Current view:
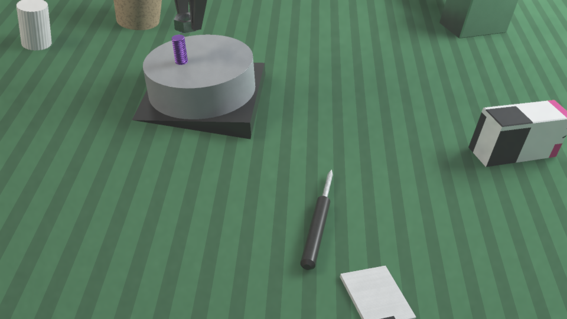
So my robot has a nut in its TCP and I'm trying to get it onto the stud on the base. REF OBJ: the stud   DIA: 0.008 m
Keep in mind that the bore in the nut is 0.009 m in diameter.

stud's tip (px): [177, 37]
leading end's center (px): [186, 28]
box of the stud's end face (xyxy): [171, 34, 184, 40]
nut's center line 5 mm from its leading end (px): [186, 20]
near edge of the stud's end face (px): [178, 40]
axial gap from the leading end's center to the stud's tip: 5.0 mm
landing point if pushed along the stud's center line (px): [188, 35]
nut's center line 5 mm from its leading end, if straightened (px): [185, 20]

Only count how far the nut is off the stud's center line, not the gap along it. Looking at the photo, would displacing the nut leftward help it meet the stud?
Yes
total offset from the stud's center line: 6.0 mm
